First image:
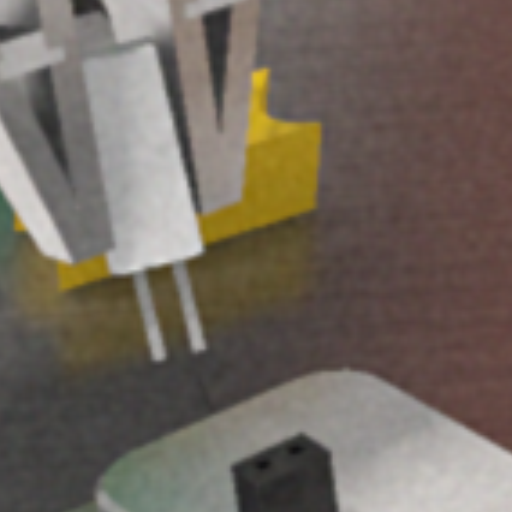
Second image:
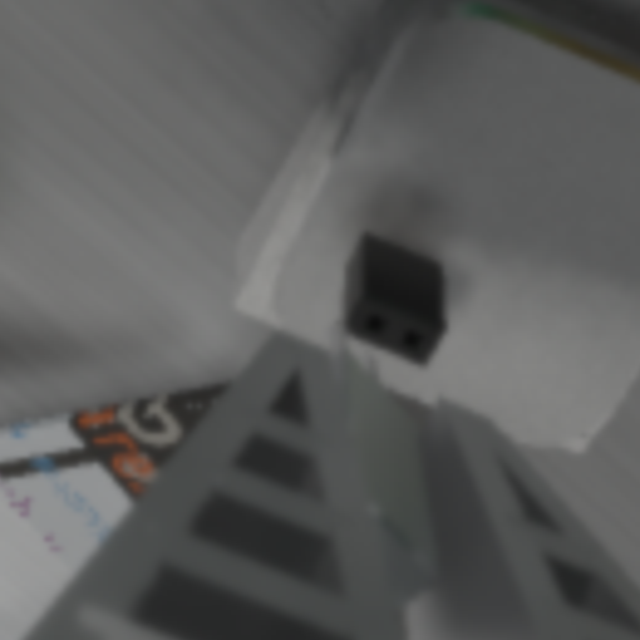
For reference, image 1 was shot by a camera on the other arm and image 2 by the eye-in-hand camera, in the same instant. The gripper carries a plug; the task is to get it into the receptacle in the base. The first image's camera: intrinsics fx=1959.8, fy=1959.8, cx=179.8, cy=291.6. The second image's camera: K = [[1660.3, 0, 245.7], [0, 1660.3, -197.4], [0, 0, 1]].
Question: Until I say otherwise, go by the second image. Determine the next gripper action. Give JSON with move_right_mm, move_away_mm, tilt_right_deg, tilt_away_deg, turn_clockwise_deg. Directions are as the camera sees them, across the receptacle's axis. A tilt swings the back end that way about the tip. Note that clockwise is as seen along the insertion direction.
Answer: {"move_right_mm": 3.4, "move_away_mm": 6.6, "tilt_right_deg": -4, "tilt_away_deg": 8, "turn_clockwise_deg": -25}
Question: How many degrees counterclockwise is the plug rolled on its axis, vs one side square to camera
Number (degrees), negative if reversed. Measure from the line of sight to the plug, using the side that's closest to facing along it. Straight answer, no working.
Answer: 36
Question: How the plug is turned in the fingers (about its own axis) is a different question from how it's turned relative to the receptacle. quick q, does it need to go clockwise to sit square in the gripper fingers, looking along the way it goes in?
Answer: no
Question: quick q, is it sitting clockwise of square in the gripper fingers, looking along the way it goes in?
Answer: yes
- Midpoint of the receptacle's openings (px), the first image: (280, 455)
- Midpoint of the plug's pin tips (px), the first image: (179, 353)
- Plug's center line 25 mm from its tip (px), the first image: (111, 77)
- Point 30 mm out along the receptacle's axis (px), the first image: (233, 144)
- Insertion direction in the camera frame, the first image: [0.15, 0.89, 0.43]
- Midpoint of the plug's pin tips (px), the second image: (352, 343)
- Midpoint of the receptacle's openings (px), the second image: (394, 333)
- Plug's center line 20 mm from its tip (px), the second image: (366, 489)
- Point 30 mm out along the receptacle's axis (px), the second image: (396, 598)
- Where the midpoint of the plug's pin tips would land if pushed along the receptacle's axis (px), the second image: (354, 264)
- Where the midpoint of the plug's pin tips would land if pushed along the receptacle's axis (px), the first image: (197, 460)
